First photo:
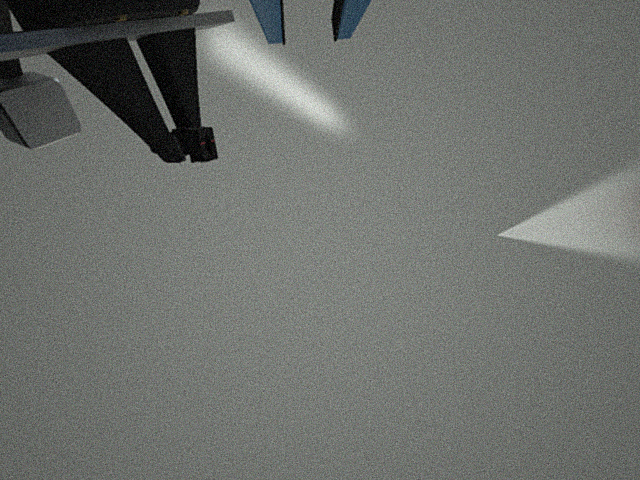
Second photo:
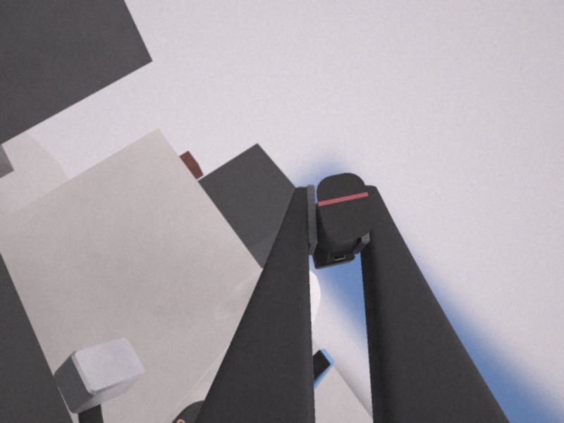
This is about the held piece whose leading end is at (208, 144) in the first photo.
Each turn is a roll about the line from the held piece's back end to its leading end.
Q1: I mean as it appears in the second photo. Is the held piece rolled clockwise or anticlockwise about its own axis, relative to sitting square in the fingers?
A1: anticlockwise
